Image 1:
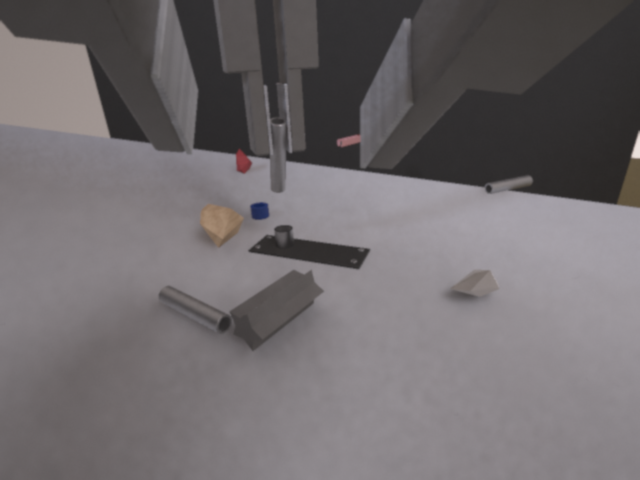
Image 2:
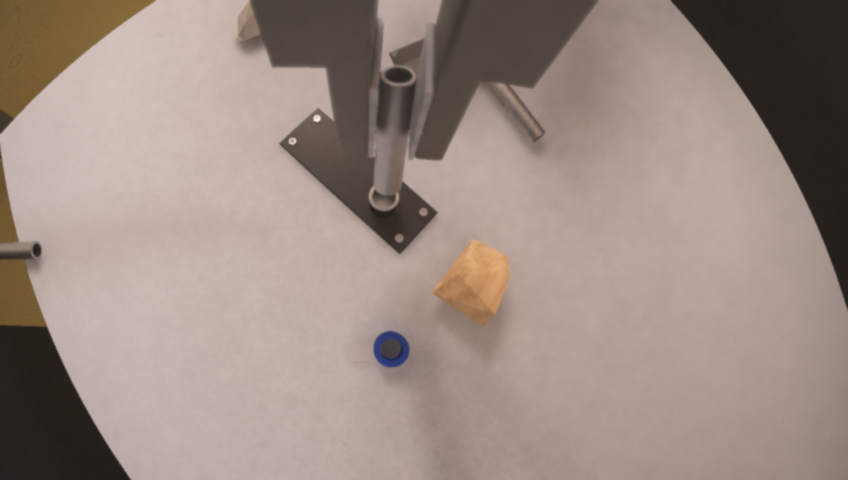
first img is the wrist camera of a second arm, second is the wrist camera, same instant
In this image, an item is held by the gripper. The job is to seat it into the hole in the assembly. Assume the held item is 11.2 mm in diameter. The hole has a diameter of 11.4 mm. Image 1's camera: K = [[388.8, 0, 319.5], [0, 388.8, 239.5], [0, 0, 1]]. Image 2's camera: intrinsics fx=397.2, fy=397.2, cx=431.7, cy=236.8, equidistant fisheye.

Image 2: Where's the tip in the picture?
[387, 184]
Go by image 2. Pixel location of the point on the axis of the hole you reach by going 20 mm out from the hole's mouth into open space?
[385, 182]
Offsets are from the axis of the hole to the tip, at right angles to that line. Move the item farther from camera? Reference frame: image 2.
Yes
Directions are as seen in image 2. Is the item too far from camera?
No
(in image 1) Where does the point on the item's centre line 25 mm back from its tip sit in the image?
[277, 159]
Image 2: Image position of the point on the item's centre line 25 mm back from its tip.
[391, 140]
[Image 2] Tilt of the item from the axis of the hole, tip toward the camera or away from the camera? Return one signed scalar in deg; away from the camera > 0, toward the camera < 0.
-19
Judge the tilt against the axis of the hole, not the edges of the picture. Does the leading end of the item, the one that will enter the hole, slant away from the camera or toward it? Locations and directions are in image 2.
toward
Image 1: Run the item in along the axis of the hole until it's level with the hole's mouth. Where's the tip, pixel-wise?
[281, 226]
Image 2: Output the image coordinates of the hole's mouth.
[384, 196]
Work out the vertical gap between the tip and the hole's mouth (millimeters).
30.8 mm
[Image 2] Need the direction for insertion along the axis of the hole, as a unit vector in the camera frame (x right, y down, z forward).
[-0.15, 0.19, 0.97]
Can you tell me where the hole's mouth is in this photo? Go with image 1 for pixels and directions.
[283, 228]
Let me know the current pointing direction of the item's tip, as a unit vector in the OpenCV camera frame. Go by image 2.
[-0.15, 0.51, 0.85]
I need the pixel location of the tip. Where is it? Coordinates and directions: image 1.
[278, 188]
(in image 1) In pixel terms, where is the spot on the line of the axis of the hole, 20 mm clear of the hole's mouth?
[281, 203]
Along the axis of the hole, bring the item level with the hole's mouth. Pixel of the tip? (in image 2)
[384, 205]
